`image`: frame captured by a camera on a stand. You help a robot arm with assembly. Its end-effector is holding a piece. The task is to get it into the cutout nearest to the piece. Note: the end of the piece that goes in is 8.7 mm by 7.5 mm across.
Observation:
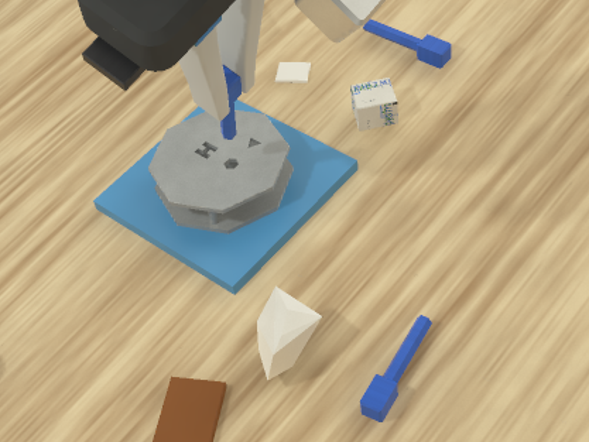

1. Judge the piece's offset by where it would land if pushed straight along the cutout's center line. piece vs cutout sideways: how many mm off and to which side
2.6 mm, right

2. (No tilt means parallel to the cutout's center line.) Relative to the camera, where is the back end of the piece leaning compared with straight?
Toward the camera

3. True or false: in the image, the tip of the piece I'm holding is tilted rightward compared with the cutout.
False

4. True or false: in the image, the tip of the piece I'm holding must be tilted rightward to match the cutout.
True

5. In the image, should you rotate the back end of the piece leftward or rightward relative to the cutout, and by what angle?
Leftward, 3°

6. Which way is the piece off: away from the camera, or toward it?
toward
